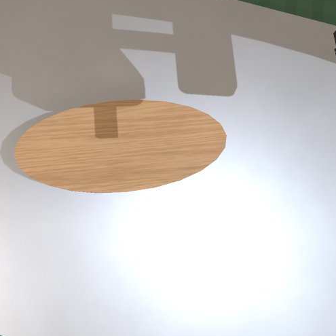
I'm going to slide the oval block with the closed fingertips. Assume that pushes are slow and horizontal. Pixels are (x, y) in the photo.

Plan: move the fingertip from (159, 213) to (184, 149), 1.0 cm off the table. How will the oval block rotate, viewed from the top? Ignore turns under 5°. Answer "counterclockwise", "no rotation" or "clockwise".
counterclockwise

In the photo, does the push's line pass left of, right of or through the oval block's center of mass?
Right of it

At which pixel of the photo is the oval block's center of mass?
(117, 148)

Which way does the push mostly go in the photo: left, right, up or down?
up
